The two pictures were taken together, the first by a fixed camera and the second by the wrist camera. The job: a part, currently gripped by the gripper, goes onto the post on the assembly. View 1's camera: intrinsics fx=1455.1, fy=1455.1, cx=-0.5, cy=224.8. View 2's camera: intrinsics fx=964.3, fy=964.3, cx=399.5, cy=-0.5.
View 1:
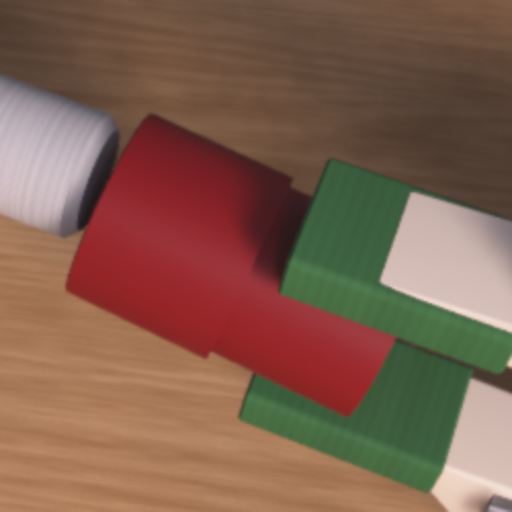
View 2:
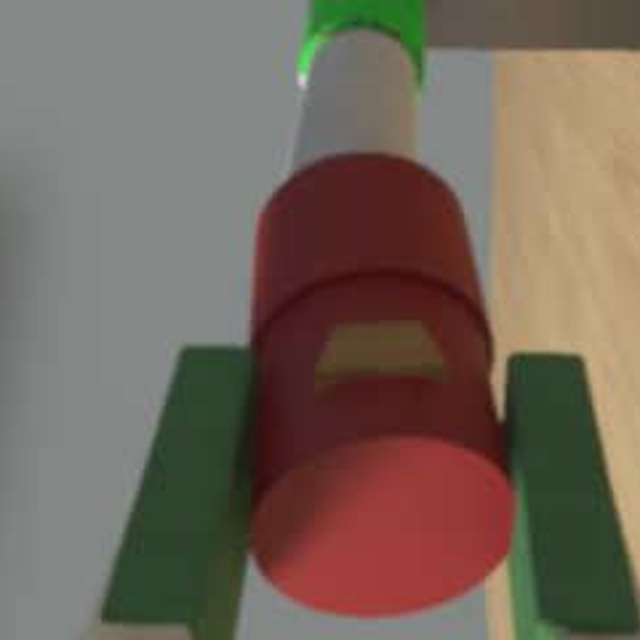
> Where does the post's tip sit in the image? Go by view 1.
[98, 180]
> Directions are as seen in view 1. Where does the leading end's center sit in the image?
[108, 202]
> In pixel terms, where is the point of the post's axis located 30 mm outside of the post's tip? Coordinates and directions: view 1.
[277, 248]
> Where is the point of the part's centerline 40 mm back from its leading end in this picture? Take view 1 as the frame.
[341, 312]
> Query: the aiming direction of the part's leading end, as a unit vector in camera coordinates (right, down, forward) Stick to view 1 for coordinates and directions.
[-0.89, -0.43, 0.16]
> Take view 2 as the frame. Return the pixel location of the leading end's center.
[361, 238]
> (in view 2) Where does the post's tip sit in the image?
[347, 218]
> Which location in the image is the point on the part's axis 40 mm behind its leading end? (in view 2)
[381, 471]
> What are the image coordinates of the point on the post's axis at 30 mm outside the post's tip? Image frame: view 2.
[331, 370]
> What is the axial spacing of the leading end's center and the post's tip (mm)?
3 mm
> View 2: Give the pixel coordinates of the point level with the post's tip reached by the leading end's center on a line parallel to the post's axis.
[362, 227]
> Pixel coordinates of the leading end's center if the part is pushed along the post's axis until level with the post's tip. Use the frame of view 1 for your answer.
[93, 196]
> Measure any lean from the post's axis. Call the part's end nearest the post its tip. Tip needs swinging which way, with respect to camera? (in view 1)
Away from the camera.
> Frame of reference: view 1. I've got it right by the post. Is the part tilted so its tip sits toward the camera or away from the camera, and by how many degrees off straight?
Tip toward the camera, 4°
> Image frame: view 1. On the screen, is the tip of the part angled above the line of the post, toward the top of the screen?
Yes
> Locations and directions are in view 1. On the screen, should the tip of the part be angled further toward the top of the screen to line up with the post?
No
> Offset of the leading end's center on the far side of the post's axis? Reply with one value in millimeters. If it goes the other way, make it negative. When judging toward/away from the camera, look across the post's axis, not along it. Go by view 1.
+1
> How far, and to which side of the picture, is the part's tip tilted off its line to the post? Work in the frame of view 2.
6° to the left
